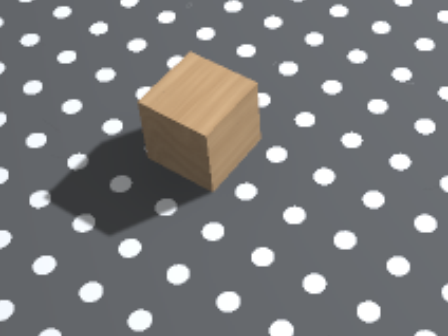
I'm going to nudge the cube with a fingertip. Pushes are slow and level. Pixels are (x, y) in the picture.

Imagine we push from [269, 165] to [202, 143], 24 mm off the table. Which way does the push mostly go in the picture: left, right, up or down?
left

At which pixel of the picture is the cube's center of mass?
[201, 121]

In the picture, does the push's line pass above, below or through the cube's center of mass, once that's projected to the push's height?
Below it

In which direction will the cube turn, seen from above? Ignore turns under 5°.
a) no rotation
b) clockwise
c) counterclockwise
b
